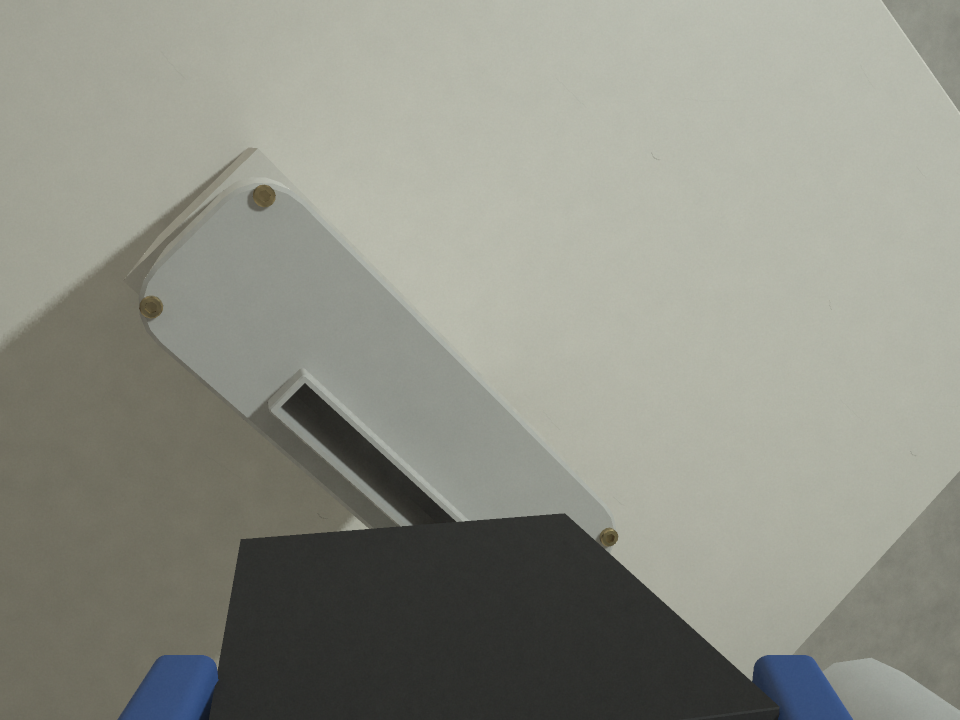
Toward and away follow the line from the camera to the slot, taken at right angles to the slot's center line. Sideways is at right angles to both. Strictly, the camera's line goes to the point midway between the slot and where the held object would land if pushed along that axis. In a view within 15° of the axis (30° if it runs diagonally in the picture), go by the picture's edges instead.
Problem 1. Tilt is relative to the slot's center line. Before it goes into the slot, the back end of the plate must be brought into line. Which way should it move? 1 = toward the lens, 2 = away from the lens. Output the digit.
2
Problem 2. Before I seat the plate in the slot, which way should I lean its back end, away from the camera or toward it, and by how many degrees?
Away from the camera, by 8 degrees.
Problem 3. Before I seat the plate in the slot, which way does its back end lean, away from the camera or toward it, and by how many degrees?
Toward the camera, by 8 degrees.
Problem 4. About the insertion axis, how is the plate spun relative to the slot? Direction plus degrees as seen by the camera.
CCW 47°
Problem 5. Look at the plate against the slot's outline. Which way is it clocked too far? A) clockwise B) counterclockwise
B
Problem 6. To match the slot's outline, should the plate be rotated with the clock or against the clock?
with
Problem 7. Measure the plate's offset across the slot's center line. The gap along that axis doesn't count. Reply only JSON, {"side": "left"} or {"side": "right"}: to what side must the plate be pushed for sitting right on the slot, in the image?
{"side": "right"}
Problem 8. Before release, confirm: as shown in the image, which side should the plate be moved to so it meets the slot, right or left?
Right
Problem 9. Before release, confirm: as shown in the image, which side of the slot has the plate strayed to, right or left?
Left
